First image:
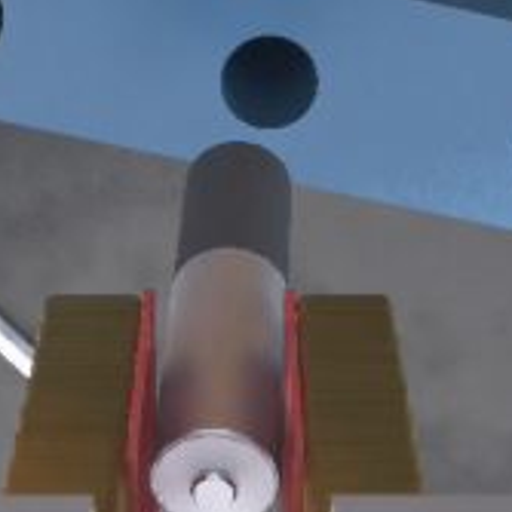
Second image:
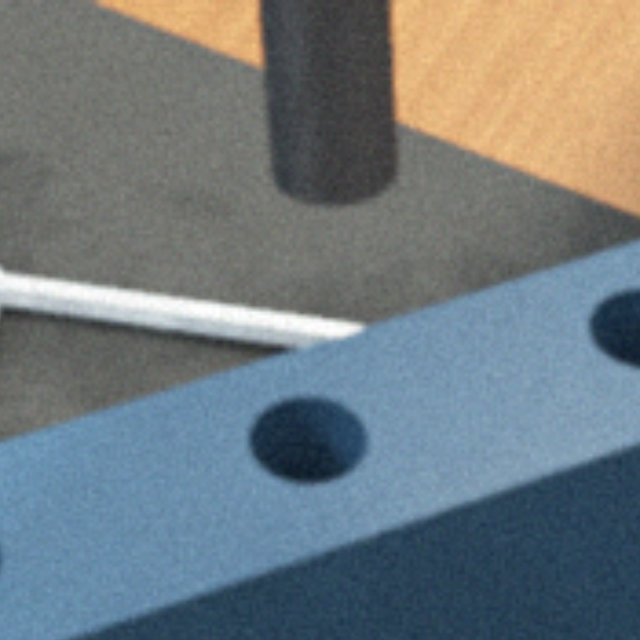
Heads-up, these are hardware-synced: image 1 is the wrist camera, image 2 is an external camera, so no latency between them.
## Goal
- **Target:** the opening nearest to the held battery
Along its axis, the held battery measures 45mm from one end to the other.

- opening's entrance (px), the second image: (308, 439)
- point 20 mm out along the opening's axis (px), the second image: (308, 272)
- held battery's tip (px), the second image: (335, 175)
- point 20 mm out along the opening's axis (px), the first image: (272, 147)
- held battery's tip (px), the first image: (238, 185)
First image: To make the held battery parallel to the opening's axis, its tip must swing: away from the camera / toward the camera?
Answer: away
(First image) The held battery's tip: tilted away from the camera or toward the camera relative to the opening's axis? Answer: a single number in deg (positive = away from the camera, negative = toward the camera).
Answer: -9
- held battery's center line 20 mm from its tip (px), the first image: (229, 304)
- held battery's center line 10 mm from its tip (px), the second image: (328, 61)
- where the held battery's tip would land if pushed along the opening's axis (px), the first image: (238, 90)
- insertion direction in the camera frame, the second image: [-0.04, 0.54, 0.84]
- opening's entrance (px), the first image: (269, 82)
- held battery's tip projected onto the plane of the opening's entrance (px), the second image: (332, 417)
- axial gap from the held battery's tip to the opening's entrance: 27.9 mm
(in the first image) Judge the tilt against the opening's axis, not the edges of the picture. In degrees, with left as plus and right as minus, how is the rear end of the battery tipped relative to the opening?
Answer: +3°
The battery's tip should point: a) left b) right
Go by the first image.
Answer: a
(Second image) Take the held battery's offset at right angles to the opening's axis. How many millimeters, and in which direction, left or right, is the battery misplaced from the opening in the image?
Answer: 2.2 mm, right
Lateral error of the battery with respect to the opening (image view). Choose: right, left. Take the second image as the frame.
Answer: Right
